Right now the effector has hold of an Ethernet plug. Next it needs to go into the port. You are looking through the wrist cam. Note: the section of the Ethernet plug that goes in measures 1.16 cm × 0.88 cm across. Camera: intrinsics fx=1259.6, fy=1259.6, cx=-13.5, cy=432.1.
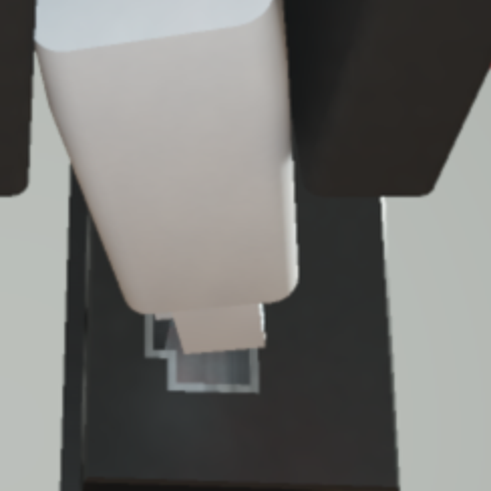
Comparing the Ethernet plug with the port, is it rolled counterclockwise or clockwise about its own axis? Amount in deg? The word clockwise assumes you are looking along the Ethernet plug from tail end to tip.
3 deg counterclockwise
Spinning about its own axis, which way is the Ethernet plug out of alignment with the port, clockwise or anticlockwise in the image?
It's out anticlockwise.
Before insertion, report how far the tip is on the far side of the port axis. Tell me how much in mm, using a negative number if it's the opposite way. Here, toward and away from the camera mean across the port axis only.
-2.9
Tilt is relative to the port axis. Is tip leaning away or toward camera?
away
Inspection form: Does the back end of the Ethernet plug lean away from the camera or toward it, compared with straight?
The back end leans 5° toward the camera.
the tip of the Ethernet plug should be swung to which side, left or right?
left
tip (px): [220, 286]
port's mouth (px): [212, 325]
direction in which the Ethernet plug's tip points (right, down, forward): [0.25, 0.27, 0.93]
